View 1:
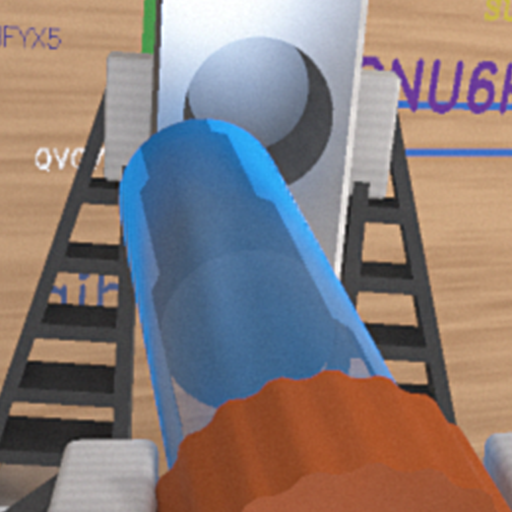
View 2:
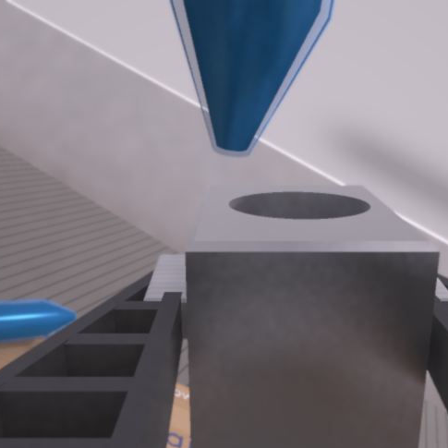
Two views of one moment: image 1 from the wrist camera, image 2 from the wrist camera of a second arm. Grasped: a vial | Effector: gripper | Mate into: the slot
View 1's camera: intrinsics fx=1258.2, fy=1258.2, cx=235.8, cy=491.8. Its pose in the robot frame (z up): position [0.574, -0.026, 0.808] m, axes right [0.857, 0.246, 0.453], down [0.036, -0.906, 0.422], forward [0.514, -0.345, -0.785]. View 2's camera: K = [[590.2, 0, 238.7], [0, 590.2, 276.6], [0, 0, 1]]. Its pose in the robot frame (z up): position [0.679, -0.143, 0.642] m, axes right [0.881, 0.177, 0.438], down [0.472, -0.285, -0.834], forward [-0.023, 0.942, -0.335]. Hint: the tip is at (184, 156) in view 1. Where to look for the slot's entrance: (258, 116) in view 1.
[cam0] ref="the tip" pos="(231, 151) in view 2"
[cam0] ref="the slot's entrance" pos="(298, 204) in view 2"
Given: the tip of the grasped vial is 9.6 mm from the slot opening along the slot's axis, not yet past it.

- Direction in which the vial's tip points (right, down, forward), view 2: [-0.13, 0.88, 0.45]
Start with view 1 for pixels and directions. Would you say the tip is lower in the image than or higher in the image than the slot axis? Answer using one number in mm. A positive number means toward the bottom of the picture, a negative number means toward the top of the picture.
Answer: 5.1
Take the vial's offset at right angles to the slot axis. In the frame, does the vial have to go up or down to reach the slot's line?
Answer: It has to go up in the frame.
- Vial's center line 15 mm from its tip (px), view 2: (244, 52)
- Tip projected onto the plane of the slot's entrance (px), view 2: (231, 211)
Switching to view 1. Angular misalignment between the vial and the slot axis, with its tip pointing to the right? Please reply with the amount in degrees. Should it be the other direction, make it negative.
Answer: -7
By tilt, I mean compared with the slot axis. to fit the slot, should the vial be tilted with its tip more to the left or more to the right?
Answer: right
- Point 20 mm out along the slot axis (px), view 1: (263, 130)
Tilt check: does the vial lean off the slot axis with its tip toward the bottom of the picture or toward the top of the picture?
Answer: Up
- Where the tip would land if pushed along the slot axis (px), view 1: (185, 148)
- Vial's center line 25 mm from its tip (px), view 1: (203, 210)
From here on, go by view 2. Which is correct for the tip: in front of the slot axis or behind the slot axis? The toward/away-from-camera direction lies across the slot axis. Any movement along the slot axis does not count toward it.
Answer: In front
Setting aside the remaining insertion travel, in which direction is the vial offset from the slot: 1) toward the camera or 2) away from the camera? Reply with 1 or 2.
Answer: 1
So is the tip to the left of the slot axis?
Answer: Yes
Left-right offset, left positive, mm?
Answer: 11.3 mm
